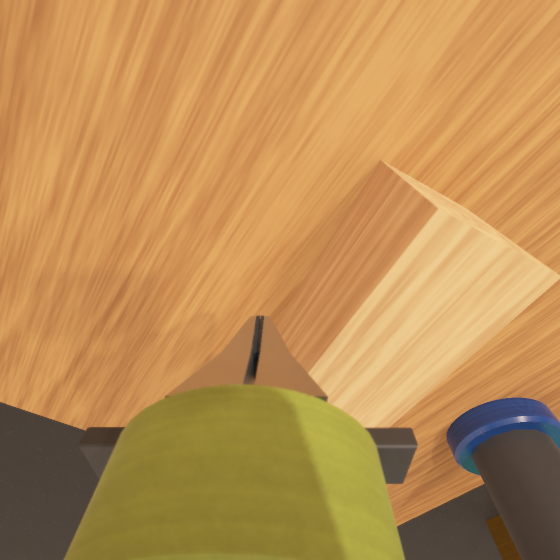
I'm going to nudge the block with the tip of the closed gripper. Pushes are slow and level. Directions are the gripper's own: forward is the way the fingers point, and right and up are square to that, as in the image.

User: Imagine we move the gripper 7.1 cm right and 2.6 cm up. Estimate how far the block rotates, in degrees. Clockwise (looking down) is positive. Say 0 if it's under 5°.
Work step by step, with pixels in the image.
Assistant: The push goes from (261, 329) to (432, 279).
In the image, it goes mostly right.
The center of mass is at (364, 318). Projected to the push's height, it's at (377, 354).
The push's line passes above the center of mass.
Pushing right, above the center of mass, turns it clockwise.
Answer: 22

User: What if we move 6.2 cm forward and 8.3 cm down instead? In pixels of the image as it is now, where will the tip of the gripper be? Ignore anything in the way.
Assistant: (270, 357)

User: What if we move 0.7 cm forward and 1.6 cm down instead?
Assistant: (263, 343)

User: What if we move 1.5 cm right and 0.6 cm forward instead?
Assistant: (292, 321)

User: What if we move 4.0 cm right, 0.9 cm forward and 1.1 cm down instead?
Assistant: (345, 334)

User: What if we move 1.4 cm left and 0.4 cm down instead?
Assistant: (230, 335)

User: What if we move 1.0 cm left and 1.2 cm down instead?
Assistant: (241, 348)

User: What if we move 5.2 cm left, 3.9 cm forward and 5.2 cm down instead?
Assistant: (186, 349)
